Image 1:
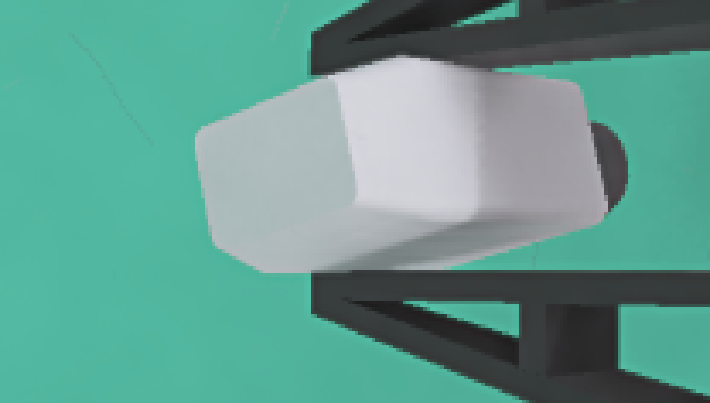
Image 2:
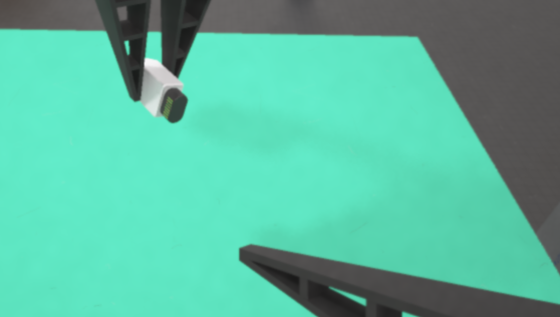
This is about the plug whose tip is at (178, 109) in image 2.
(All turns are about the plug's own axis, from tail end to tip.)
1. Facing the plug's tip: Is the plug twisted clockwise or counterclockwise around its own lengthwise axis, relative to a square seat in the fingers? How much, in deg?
Clockwise, 14°
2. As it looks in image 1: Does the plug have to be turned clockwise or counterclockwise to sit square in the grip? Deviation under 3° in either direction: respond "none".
Clockwise
